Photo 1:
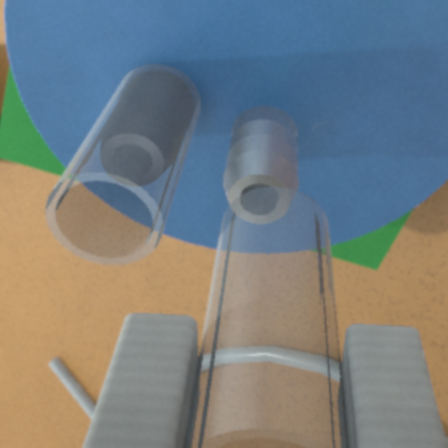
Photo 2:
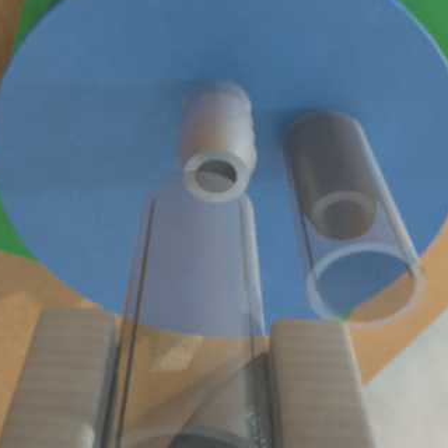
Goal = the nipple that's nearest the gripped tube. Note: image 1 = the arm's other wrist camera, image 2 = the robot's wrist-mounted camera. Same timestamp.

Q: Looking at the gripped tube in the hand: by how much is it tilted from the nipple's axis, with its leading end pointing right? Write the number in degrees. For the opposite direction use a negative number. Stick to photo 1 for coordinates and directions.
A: 0
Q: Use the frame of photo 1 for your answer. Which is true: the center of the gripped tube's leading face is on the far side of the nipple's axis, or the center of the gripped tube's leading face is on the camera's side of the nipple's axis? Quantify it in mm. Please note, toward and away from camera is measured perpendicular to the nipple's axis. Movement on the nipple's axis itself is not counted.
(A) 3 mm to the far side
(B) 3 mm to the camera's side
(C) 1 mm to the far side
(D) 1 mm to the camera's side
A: D
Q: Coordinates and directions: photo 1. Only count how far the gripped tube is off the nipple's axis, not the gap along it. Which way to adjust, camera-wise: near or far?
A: Far.
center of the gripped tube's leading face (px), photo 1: (275, 228)
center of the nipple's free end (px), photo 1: (259, 199)
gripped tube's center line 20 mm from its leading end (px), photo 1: (271, 332)
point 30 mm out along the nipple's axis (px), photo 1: (247, 345)
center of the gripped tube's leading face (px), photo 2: (197, 215)
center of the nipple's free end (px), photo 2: (216, 176)
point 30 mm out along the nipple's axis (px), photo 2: (217, 328)
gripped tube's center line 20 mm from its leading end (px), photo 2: (192, 323)
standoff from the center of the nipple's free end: 9 mm
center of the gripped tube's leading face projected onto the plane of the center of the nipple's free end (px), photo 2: (198, 180)
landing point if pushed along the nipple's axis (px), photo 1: (276, 195)
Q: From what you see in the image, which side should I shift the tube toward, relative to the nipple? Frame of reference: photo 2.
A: The right
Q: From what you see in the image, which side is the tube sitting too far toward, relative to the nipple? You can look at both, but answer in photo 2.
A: The left
